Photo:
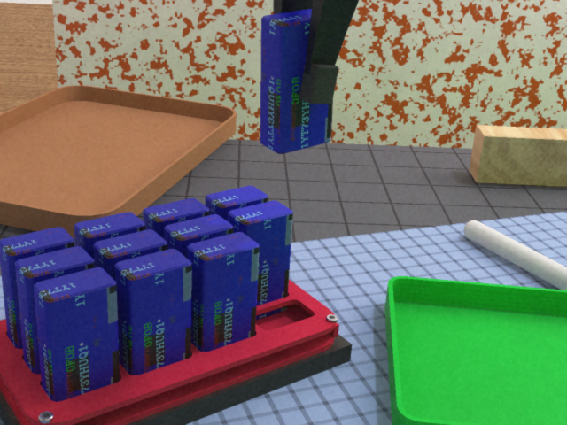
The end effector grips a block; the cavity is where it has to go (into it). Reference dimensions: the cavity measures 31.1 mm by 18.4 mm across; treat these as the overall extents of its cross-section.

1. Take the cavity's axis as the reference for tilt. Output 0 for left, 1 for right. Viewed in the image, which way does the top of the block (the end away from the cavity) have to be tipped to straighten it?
1
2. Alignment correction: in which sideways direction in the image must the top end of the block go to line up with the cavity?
Right
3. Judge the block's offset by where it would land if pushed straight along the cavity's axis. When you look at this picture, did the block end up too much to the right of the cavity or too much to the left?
right
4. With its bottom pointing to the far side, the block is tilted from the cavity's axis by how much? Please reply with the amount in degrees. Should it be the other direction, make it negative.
3
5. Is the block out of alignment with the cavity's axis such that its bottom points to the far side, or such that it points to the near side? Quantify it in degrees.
far side, 3°
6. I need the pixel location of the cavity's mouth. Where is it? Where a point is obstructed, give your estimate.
(281, 314)
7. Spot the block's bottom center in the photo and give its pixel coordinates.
(295, 142)
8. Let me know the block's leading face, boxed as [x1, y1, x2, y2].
[260, 131, 330, 154]
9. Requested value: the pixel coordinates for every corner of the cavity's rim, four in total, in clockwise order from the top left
(244, 314), (295, 298), (317, 314), (265, 332)
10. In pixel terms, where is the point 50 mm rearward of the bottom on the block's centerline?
(299, 32)
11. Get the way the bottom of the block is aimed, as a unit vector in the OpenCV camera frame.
[-0.02, 0.89, 0.46]
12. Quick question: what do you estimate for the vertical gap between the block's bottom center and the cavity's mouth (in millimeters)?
89.9 mm
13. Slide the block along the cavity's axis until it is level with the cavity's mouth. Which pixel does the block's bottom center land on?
(284, 313)
